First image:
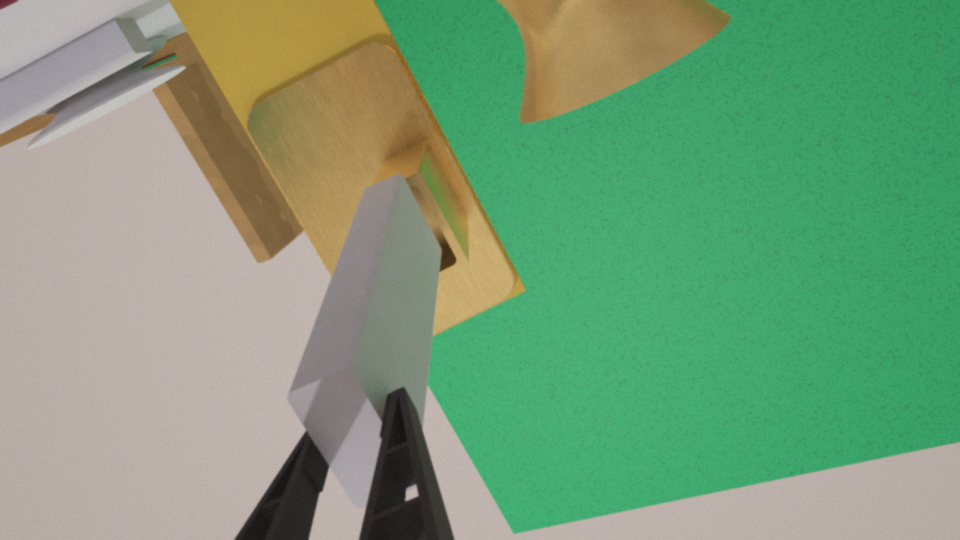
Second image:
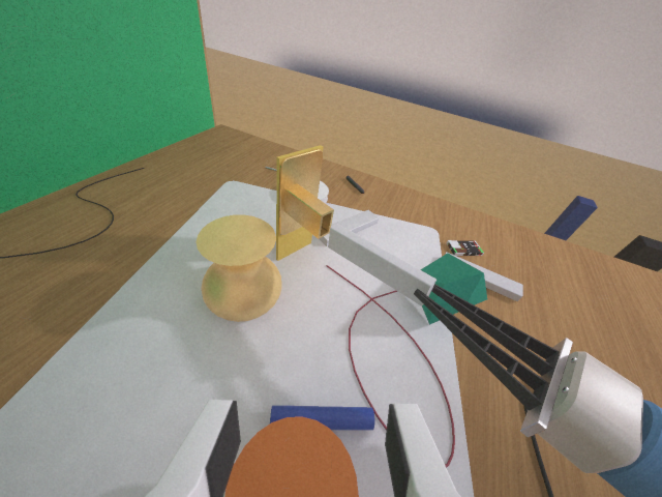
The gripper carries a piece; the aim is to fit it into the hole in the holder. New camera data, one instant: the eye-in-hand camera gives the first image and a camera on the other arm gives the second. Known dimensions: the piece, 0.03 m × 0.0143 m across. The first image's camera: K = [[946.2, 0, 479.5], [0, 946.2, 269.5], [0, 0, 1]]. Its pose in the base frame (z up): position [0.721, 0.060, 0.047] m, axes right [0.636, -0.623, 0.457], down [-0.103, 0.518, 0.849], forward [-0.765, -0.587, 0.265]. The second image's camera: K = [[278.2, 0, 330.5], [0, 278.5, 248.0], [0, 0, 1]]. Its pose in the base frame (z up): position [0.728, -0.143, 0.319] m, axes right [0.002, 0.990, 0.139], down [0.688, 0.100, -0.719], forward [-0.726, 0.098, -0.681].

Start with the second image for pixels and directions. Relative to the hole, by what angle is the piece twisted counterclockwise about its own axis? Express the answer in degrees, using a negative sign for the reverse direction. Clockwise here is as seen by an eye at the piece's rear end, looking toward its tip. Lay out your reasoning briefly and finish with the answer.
Across its tip, its midline runs from [331, 245] to [334, 225]
Matched to the hole, that would run from [331, 245] to [333, 225]
So it's rolled about 2° clockwise
So: -2
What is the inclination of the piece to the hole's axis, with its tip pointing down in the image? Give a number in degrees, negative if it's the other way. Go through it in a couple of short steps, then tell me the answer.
Tip at [332, 235]
50 mm back along its center line: [366, 256]
If it were straight, that would be at [364, 260]
The difference has a component of 4.8 px up in the image
At about 0.9 px/mm, that's 4.8 / 0.9 = 5.3 mm
Its rear end leans asin(5.3 / 50) = 6° that way, so its tip points down in the image
So: 6
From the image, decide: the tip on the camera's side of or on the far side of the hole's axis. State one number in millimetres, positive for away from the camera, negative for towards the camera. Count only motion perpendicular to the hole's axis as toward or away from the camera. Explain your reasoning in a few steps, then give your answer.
The second image: tip at [332, 235], hole at [325, 224]
The first image: tip at [402, 222], hole at [417, 233]
Let g be the gap along the axis, d the offset away from the second image's camera, and s the offset downward in the second image
s ≈ 5.6 mm
In the second image it looks 14.8 mm out along the axis: 0.86 g + 0.51 d = 14.8
In the first image it looks -5.3 mm across the axis (right is positive): -0.99 d + 0.15 s = -5.3
Solving: g = 13.5 mm, d = 6.2 mm
So: 6.2
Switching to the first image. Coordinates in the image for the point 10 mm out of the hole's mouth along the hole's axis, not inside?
[416, 241]
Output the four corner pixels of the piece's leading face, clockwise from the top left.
[360, 190], [401, 171], [443, 252], [404, 269]
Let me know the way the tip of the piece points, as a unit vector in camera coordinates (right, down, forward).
[0.00, -0.39, 0.92]
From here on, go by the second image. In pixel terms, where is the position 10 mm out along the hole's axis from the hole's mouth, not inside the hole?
[331, 229]
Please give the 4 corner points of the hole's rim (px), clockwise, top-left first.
[322, 216], [332, 212], [328, 232], [319, 236]
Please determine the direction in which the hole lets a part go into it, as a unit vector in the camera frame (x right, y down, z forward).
[-0.70, -0.56, 0.45]
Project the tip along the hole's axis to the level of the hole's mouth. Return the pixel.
[325, 229]
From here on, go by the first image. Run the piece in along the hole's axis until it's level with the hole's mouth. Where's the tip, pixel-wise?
[405, 212]
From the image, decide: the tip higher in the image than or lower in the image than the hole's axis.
higher
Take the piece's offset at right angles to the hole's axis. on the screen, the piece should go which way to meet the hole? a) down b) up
a
